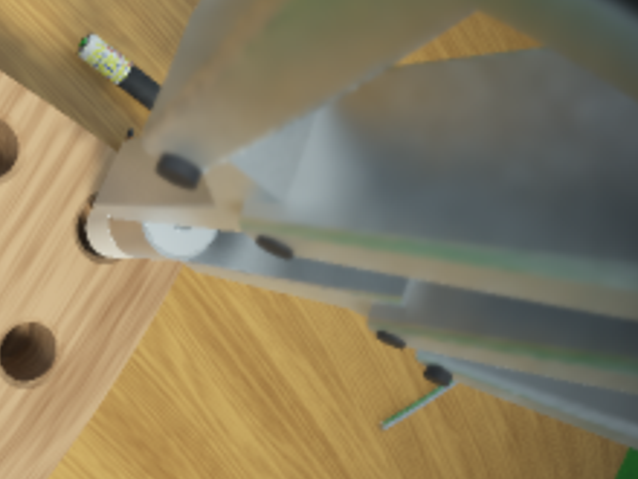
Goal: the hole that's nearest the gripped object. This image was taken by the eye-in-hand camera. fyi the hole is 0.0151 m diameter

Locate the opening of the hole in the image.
(107, 227)
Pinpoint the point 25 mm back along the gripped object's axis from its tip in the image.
(142, 222)
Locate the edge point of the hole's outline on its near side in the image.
(79, 224)
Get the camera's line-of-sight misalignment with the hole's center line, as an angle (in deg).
24 degrees
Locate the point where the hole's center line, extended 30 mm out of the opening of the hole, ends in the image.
(165, 233)
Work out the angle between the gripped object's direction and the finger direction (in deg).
15 degrees
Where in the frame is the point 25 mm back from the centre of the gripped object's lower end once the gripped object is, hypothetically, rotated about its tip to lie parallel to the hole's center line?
(163, 232)
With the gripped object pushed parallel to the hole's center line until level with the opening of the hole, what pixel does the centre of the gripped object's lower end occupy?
(106, 226)
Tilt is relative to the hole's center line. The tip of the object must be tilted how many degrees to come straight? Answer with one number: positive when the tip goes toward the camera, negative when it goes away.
+12°
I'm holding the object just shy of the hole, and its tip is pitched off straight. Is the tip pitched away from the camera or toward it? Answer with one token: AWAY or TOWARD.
AWAY
